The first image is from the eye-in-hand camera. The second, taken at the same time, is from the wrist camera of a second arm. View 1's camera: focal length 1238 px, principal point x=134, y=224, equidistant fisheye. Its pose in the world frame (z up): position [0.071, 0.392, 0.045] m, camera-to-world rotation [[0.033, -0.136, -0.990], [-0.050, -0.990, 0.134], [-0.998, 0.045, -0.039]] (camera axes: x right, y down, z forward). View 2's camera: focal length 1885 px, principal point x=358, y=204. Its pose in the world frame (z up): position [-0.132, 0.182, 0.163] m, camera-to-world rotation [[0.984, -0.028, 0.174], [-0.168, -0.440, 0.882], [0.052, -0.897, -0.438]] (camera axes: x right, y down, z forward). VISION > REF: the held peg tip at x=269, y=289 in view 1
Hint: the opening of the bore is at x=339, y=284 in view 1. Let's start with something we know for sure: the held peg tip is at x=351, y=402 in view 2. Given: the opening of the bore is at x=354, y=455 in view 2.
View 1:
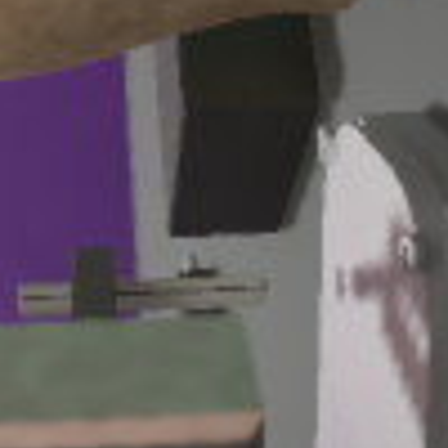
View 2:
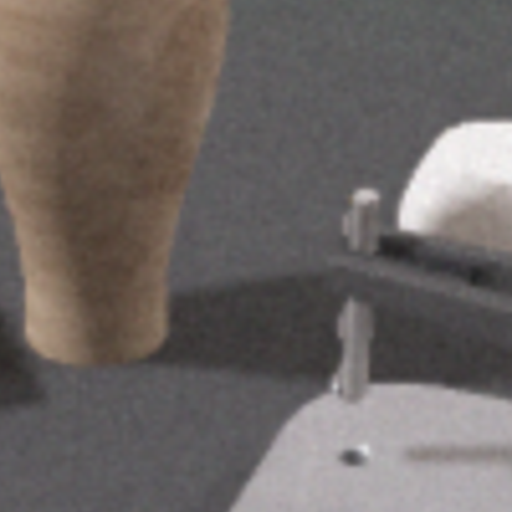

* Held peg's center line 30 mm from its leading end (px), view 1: x=38, y=300
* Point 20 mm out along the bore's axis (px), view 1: x=186, y=292
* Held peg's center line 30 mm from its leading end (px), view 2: x=362, y=211
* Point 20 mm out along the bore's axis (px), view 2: x=361, y=334
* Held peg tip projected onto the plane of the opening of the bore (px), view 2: x=348, y=456
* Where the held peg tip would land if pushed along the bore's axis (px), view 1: x=338, y=285
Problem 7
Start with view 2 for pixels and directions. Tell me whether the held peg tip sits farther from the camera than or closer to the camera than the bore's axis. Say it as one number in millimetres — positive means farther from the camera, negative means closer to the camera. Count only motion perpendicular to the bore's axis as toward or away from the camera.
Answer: 0
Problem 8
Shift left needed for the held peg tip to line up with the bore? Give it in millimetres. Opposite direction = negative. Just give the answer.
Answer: -1
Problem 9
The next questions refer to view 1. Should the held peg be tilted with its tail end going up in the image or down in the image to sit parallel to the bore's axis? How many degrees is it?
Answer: Down, 0.1°
